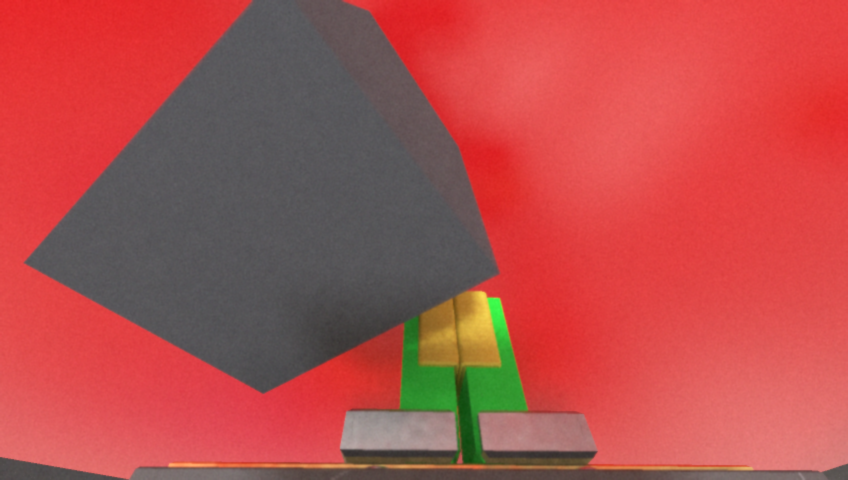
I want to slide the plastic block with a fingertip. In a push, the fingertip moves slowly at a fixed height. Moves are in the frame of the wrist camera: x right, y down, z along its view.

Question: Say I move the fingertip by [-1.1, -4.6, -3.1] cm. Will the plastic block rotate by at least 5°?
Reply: Yes

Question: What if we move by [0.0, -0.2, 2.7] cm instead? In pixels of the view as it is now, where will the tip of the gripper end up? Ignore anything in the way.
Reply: [444, 293]

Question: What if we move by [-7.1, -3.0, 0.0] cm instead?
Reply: [230, 221]
